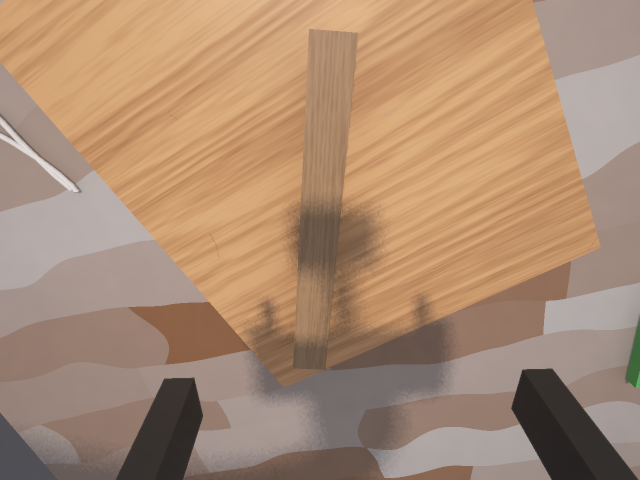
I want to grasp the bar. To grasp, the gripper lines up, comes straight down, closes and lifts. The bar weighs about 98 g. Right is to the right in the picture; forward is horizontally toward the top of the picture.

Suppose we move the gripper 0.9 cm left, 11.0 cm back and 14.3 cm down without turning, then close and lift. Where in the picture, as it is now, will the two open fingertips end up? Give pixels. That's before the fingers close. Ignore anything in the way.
(260, 347) and (381, 344)

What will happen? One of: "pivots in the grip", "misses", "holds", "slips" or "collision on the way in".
holds
